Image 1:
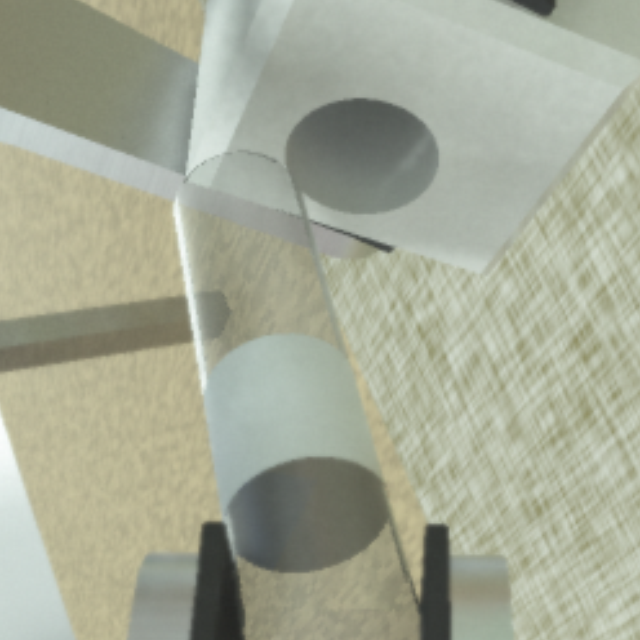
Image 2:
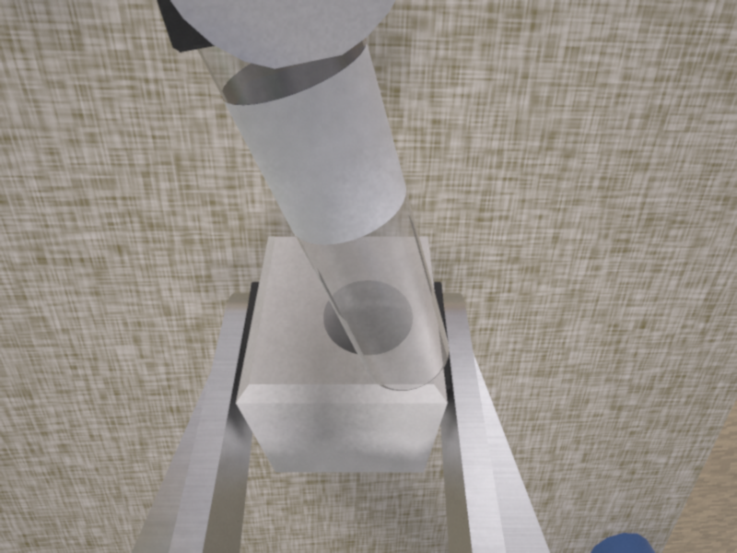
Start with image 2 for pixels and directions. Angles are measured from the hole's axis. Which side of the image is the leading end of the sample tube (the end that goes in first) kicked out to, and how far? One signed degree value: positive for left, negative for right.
-17°

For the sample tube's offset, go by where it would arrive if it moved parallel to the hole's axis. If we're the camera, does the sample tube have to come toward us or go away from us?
away from us

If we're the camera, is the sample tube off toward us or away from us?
toward us

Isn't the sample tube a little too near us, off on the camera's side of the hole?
Yes

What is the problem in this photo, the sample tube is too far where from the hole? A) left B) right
B

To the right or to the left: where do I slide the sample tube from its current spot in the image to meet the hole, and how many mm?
To the left, 7.4 mm

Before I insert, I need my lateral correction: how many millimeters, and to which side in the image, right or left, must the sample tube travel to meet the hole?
7.4 mm, left

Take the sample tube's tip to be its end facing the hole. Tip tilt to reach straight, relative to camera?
5° away from the camera.

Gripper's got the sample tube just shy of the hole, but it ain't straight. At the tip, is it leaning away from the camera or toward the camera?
Toward

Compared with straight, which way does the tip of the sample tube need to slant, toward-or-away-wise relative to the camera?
Away from the camera
